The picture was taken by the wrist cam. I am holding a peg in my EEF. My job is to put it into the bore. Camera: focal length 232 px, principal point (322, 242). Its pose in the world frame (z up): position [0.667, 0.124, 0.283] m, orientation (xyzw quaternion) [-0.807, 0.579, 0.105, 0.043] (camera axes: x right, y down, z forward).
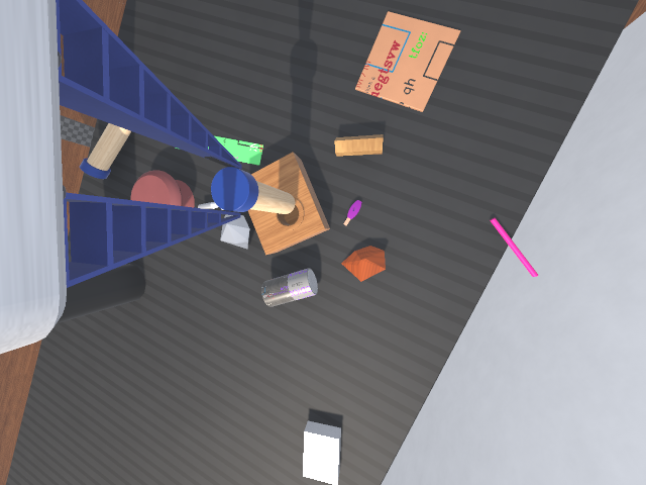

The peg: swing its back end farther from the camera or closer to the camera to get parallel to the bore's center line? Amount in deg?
1 degree closer
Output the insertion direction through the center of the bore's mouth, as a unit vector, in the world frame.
[0.00, 0.00, -1.00]
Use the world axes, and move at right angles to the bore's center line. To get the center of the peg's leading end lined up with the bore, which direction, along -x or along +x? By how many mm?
10 mm -x
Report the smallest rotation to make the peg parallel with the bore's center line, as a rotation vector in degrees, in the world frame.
[1, 1, 0]
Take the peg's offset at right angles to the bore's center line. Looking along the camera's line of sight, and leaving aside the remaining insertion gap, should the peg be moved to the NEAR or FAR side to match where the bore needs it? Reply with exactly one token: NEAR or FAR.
NEAR
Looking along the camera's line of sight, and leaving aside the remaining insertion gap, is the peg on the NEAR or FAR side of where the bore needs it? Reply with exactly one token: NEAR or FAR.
FAR
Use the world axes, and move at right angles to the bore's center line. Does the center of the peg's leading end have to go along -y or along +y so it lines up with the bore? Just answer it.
-y
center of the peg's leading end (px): (284, 203)
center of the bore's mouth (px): (287, 213)
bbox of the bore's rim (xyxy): [276, 201, 298, 225]
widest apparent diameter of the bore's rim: 23 px
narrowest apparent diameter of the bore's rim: 22 px
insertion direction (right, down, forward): [0.22, -0.05, 0.97]
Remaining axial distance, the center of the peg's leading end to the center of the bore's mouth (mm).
Hard to tell at this size: probably 0 to 12 mm. A closer look would help.
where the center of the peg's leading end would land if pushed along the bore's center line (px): (286, 203)
